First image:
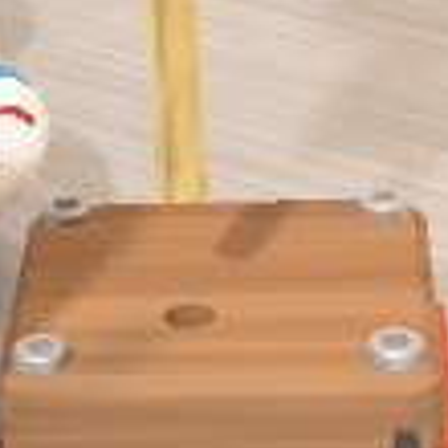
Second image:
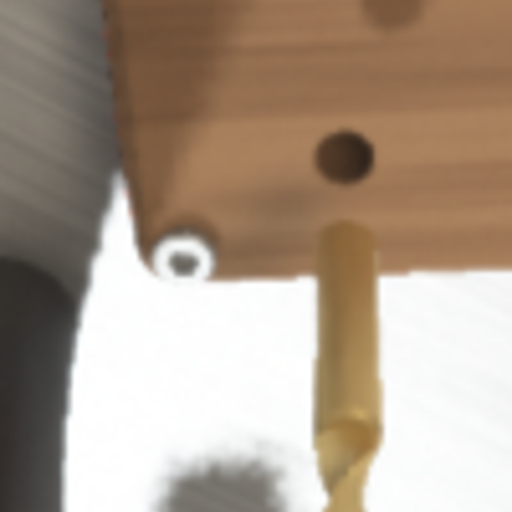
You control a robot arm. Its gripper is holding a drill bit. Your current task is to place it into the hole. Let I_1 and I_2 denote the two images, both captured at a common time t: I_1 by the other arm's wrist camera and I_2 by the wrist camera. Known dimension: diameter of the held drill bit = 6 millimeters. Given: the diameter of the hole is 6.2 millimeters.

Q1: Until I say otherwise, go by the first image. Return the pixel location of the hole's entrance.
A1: (189, 314)

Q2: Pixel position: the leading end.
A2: (182, 197)

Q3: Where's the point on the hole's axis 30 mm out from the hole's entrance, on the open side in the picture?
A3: (177, 93)

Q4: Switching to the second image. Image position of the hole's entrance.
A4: (344, 158)

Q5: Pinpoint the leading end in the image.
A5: (345, 243)

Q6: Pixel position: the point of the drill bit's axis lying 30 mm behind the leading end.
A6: (349, 440)

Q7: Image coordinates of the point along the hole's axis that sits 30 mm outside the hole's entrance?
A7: (347, 328)

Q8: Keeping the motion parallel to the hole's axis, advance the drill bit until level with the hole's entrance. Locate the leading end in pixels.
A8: (344, 157)

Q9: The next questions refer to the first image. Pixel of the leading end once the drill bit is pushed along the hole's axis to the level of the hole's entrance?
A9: (189, 314)

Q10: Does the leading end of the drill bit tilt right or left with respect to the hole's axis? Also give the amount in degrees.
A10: 0°

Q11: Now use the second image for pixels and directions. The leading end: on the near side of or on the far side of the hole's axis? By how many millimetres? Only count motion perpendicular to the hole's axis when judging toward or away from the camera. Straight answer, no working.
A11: near side, 0.1 mm
